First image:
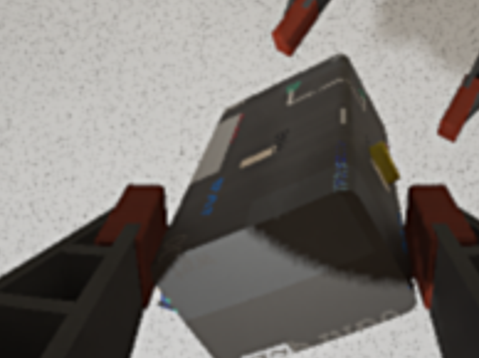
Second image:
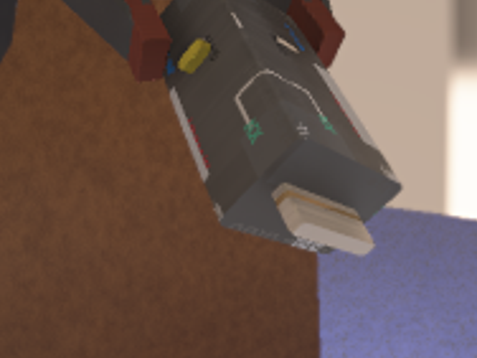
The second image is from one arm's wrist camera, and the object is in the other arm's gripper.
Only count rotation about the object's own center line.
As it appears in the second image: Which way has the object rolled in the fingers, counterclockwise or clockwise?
clockwise
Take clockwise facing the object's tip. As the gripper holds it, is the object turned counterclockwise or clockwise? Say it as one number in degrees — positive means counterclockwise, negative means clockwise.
-28
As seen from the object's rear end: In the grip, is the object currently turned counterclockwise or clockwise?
counterclockwise
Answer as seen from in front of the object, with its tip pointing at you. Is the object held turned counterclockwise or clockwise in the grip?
clockwise
